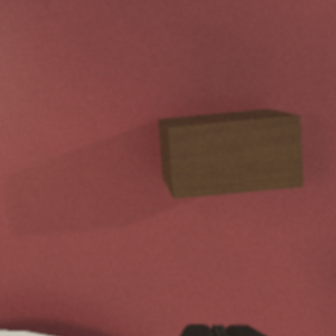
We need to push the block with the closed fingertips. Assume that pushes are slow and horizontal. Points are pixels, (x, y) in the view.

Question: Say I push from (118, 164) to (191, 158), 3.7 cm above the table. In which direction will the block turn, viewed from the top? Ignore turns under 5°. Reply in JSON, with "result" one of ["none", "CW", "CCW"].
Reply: {"result": "none"}
